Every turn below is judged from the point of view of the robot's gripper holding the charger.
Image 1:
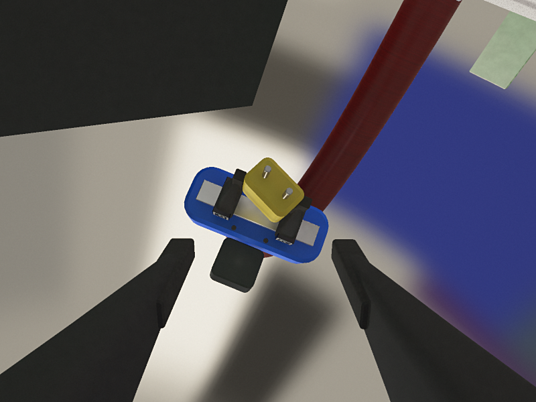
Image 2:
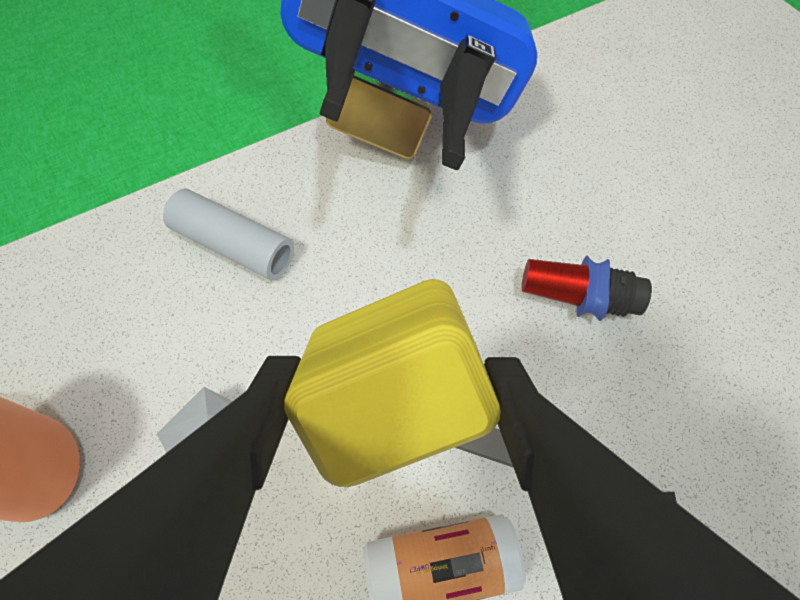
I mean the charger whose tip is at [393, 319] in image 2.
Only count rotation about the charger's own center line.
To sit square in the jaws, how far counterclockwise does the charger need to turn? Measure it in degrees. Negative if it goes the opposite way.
-25
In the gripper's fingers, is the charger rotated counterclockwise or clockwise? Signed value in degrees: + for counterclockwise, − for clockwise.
+25
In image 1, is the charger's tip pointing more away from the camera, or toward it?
Toward
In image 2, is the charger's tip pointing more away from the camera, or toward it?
Away
